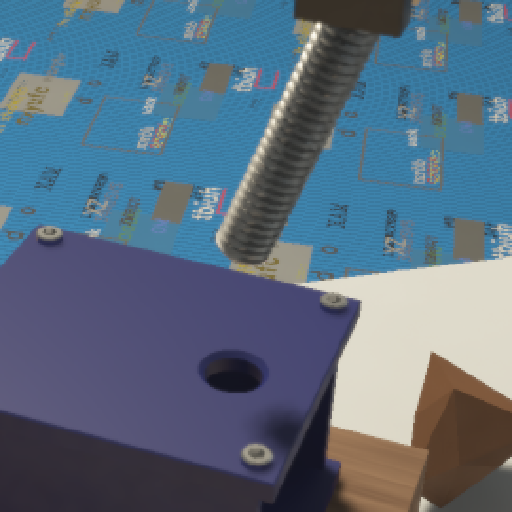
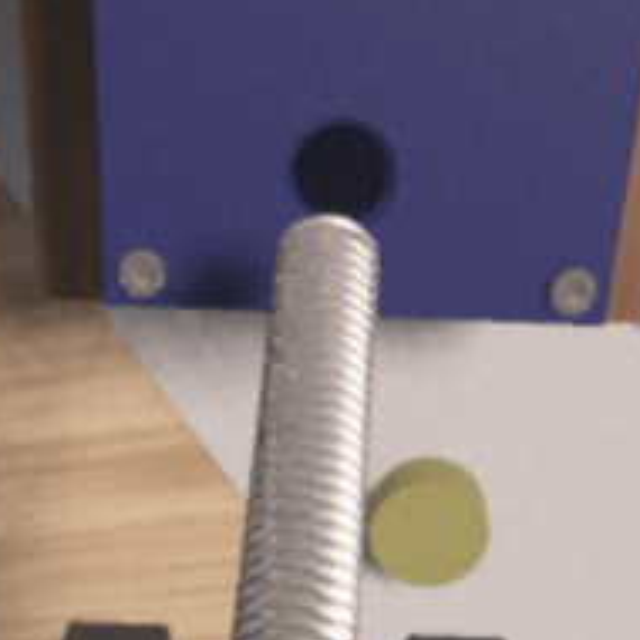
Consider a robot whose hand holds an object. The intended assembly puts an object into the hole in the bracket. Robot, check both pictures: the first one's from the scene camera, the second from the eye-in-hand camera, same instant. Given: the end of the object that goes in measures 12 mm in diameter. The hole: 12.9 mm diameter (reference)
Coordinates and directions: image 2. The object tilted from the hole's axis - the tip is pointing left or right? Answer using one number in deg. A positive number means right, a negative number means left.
3.5
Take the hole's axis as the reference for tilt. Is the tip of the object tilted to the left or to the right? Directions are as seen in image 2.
The tip is tilted to the right.
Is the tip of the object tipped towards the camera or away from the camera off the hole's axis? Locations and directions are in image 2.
Towards
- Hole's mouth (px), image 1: (233, 370)
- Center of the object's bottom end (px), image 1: (241, 247)
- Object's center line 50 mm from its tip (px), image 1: (335, 55)
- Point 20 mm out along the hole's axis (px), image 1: (240, 293)
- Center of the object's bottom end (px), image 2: (327, 256)
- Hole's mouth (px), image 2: (339, 177)
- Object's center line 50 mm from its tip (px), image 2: (299, 583)
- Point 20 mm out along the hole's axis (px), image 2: (340, 224)
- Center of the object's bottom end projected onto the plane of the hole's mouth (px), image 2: (327, 176)
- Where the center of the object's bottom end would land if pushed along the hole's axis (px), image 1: (231, 375)
